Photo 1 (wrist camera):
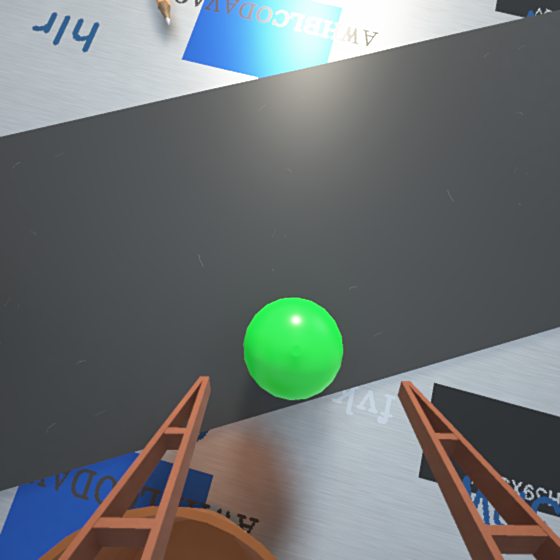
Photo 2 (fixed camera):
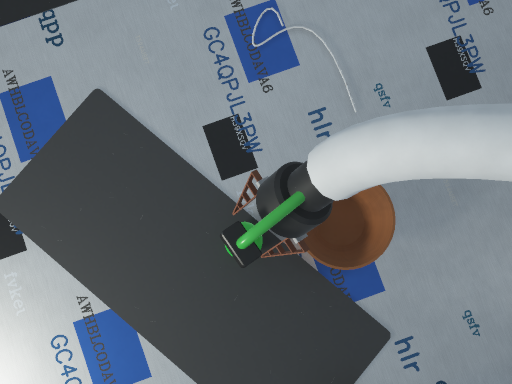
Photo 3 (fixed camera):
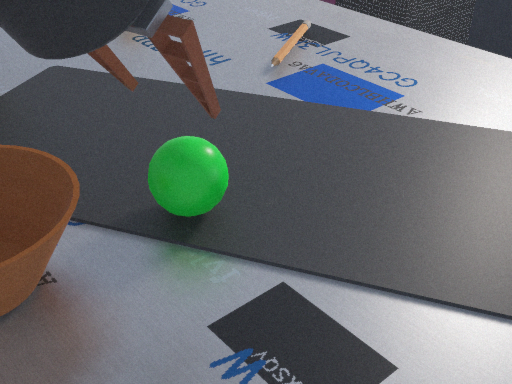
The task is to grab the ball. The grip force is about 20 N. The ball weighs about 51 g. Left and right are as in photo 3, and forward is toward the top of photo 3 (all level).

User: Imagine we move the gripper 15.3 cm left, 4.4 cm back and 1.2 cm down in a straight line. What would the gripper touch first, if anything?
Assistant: Nothing
